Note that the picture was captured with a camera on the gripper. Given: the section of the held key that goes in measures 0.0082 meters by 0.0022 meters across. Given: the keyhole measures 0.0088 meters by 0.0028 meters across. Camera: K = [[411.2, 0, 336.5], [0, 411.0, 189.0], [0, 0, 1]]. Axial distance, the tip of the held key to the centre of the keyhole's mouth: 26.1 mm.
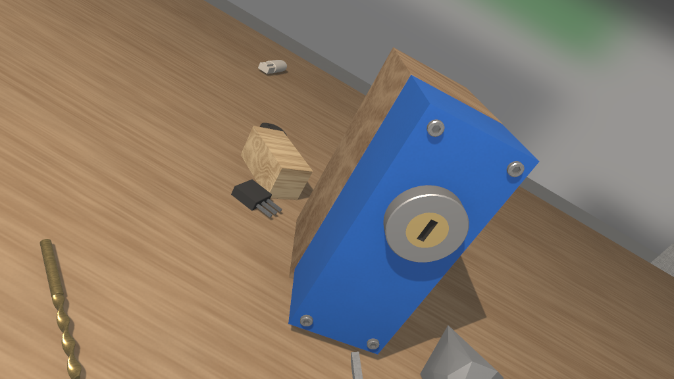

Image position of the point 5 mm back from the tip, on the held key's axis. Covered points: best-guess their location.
[355, 367]

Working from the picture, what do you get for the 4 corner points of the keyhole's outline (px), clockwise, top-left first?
[431, 219], [438, 222], [423, 241], [416, 238]

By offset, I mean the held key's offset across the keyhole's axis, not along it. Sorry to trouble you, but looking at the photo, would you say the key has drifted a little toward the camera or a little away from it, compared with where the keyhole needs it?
away

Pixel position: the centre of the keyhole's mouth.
[427, 230]

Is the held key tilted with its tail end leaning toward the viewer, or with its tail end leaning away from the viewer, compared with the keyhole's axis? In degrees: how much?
10° toward

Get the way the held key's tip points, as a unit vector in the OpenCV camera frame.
[-0.05, -0.33, 0.94]

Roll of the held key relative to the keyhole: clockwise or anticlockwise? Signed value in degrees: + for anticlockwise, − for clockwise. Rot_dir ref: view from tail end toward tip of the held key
27

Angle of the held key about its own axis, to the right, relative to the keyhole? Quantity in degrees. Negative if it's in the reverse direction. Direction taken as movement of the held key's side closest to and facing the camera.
-27

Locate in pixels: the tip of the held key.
[354, 355]

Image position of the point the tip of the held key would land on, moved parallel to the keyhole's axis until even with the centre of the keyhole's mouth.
[350, 294]

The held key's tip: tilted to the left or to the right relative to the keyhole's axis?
Left

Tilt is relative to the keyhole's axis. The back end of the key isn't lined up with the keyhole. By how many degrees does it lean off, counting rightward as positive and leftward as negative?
+4°
